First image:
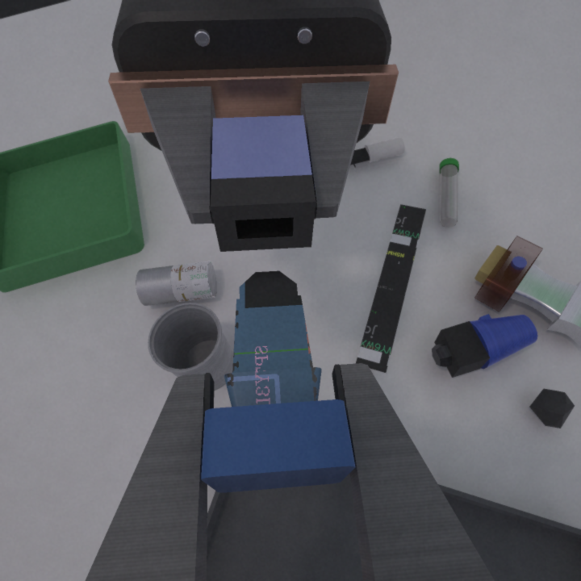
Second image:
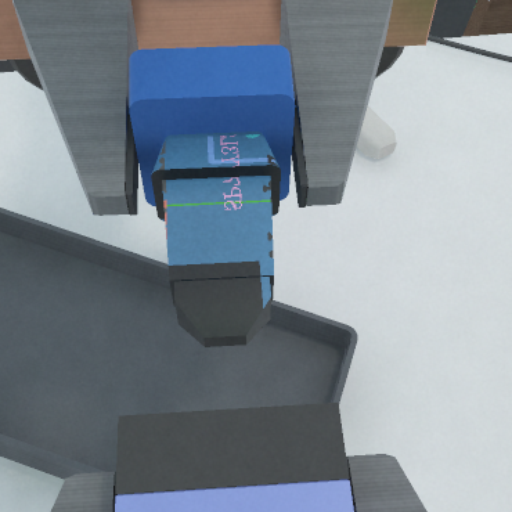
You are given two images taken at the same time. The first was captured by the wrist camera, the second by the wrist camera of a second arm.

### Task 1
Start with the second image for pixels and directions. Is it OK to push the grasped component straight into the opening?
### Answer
Yes. It's lined up and straight, so push it straight in.
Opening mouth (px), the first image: (264, 228)
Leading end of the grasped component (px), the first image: (267, 274)
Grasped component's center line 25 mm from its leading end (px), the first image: (272, 358)
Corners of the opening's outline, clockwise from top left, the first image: (234, 220), (293, 217), (292, 236), (237, 238)
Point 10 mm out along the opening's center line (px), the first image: (266, 255)
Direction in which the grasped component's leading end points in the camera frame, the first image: [-0.08, -0.86, 0.51]
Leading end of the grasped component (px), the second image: (225, 341)
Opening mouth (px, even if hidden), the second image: (230, 439)
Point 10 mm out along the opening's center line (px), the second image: (227, 377)
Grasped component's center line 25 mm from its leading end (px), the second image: (218, 218)
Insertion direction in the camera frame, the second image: [0.07, 0.85, -0.52]
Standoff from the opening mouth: 16.5 mm
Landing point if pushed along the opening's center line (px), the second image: (230, 439)
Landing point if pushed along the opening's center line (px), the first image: (264, 228)
